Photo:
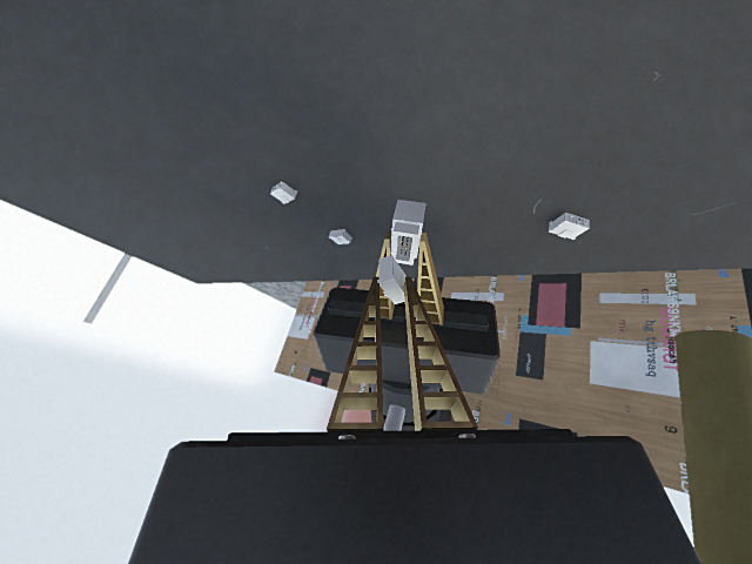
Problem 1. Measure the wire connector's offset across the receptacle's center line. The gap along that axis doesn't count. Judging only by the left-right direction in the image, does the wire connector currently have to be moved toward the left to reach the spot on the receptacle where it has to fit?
No
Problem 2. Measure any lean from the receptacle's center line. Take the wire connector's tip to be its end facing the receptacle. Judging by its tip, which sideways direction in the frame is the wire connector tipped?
Left
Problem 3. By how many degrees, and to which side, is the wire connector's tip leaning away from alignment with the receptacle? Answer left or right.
12 degrees, left
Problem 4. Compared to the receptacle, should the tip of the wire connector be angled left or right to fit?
Right.
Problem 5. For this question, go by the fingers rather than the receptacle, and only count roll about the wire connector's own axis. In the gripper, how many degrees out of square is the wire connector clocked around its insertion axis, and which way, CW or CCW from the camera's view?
28° CCW
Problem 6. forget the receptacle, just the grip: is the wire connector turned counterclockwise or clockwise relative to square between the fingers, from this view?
counterclockwise
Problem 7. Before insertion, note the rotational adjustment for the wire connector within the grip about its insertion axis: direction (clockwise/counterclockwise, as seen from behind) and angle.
Clockwise, 28°
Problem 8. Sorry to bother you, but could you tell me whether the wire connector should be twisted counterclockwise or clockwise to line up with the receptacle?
Clockwise
